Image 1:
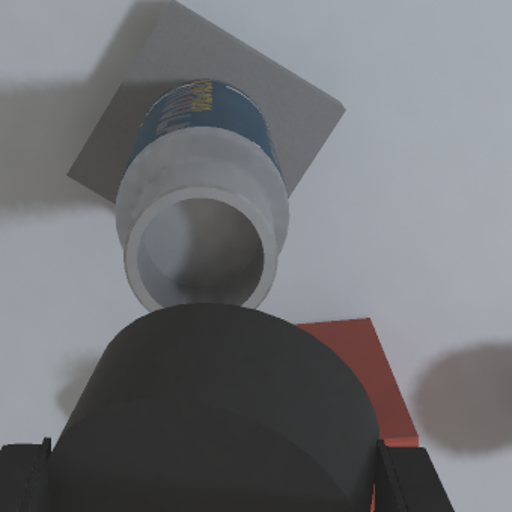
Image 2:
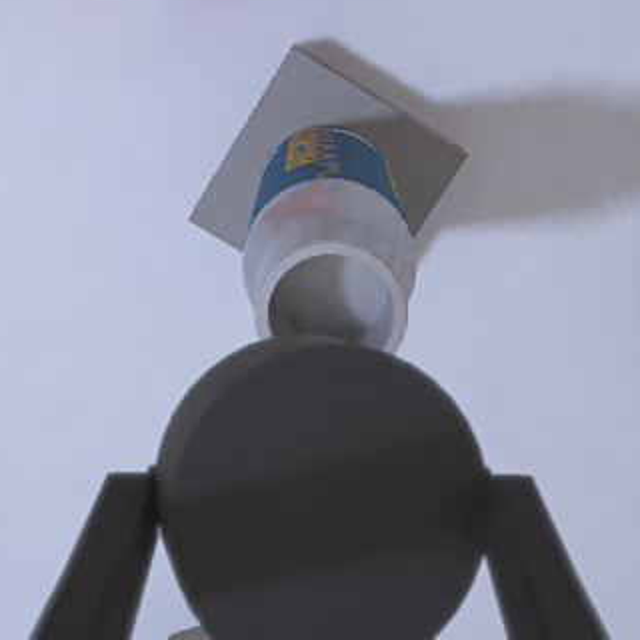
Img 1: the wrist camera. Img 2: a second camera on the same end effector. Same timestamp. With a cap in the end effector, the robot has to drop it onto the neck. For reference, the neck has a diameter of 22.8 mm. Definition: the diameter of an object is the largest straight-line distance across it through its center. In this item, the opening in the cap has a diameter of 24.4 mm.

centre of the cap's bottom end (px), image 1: [232, 420]
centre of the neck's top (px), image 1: [200, 259]
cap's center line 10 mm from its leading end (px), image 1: [207, 495]
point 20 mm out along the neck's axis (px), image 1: [198, 308]
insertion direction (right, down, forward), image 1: [0.02, -0.21, 0.98]
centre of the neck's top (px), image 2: [330, 315]
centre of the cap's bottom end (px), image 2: [299, 480]
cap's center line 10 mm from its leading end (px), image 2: [324, 502]
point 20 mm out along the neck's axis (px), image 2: [332, 368]
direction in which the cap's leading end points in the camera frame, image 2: [-0.22, 0.08, 0.97]
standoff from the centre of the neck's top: 4.99 cm
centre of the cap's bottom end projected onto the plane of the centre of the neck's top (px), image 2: [305, 312]
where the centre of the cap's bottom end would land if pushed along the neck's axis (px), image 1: [226, 262]
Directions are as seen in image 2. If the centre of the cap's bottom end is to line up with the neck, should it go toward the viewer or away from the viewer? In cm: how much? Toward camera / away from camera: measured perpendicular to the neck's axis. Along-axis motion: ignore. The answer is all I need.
0.04 cm away
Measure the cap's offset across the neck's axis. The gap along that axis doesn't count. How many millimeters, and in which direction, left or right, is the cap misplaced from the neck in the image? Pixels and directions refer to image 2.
3.7 mm, left
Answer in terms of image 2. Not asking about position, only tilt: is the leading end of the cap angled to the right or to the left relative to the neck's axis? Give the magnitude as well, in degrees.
14° left
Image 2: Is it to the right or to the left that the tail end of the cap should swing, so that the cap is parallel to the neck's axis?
left
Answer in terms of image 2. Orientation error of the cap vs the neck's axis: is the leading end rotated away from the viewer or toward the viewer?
away
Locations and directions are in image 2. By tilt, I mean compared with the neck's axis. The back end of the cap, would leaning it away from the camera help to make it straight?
Yes
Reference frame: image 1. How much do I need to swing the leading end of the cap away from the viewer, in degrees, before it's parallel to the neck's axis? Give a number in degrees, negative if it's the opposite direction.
17
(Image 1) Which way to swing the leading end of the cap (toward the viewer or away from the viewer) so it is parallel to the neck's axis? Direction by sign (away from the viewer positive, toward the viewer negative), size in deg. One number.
17
